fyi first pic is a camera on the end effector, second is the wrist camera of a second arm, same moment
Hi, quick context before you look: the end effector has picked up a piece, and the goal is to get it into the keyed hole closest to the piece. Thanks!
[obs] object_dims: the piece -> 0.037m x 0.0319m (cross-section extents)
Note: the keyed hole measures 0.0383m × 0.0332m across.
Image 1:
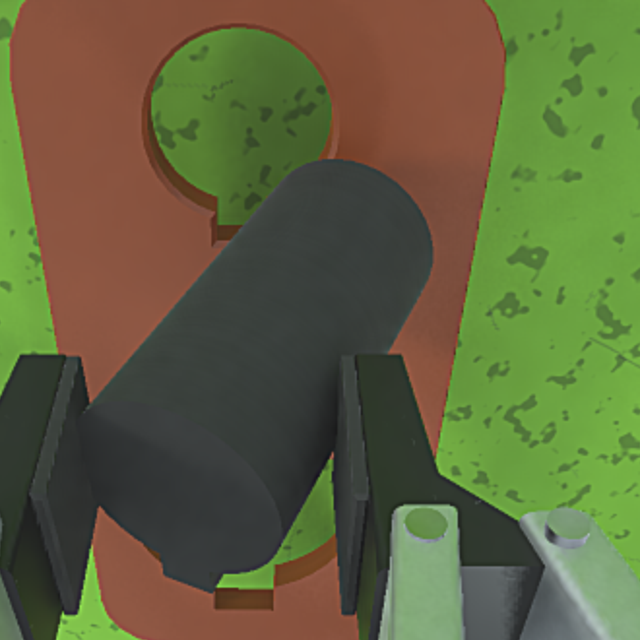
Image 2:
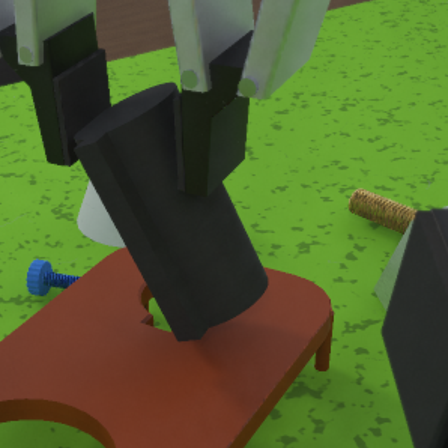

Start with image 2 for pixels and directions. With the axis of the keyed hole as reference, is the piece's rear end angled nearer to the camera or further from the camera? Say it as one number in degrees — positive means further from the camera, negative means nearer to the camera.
6
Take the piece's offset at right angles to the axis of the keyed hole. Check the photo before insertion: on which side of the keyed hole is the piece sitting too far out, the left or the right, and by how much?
The right, 10 mm
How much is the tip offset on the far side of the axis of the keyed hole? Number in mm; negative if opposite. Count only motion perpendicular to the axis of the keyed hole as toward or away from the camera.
-23
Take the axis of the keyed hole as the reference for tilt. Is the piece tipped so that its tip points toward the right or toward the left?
Its tip points toward the right.
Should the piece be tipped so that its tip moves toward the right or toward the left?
Its tip should move toward the left.
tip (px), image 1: (346, 243)
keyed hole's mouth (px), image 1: (240, 130)
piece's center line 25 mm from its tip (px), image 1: (291, 324)
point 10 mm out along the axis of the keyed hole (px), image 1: (239, 152)
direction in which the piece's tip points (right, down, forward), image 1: [0.41, -0.67, 0.61]
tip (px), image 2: (220, 299)
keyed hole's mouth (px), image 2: (190, 293)
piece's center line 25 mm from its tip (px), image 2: (185, 230)
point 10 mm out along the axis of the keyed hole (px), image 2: (189, 267)
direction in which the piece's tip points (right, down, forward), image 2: [0.45, 0.80, 0.39]
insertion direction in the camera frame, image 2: [0.05, 0.83, 0.56]
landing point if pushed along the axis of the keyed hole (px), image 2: (219, 331)
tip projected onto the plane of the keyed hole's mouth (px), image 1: (342, 213)
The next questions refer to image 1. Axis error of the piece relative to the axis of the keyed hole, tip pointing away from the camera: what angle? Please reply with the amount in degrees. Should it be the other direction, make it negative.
-5
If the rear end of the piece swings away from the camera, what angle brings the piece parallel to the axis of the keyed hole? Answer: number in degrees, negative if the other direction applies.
-5
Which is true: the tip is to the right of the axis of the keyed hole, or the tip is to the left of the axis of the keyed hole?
right
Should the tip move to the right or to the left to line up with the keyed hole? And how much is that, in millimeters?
18 mm left
